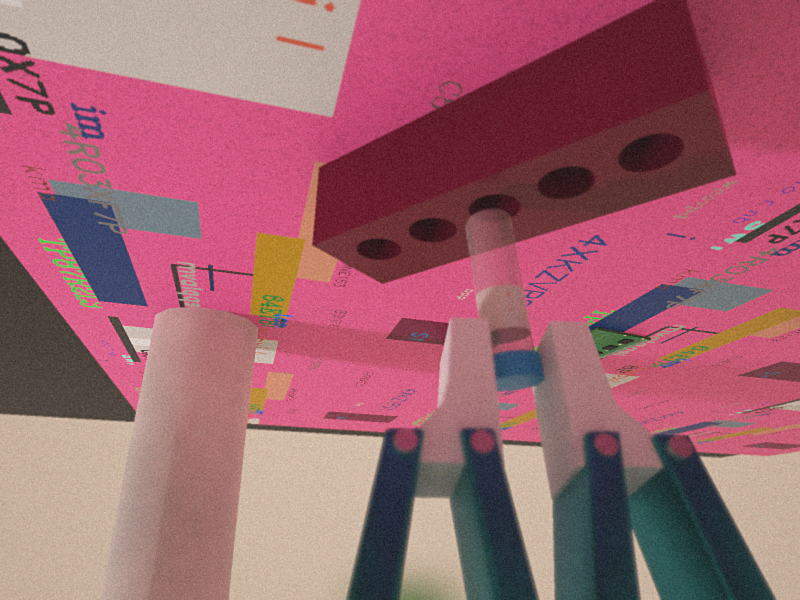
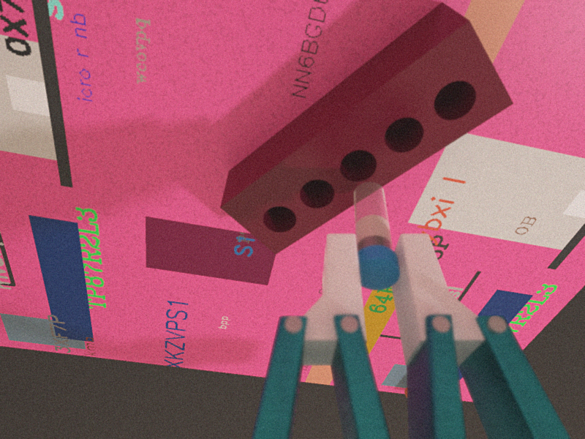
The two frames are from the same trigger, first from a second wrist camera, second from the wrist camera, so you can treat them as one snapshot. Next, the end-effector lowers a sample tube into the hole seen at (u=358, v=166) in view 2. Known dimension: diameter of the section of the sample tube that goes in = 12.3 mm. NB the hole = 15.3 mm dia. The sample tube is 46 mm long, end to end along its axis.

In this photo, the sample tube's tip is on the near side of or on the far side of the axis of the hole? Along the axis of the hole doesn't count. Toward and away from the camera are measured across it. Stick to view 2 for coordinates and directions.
far side

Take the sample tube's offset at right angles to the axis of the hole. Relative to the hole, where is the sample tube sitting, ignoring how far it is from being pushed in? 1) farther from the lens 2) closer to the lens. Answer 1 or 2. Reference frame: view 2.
1

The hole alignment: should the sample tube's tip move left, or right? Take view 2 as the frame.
left

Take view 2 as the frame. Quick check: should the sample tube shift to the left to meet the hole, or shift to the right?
It should shift to the left.
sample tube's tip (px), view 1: [487, 220]
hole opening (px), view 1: [494, 208]
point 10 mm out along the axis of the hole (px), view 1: [496, 238]
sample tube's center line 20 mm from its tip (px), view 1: [498, 285]
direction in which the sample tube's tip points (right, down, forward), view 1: [-0.08, -0.91, 0.40]
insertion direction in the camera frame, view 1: [0.01, -0.92, 0.39]
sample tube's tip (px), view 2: [368, 193]
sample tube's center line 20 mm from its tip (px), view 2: [371, 223]
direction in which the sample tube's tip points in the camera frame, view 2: [0.09, -0.62, 0.78]
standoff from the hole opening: 8.6 mm
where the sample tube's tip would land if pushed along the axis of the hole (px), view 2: [365, 181]
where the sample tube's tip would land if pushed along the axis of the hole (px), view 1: [486, 193]

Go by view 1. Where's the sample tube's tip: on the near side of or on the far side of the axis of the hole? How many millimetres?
8.3 mm to the near side
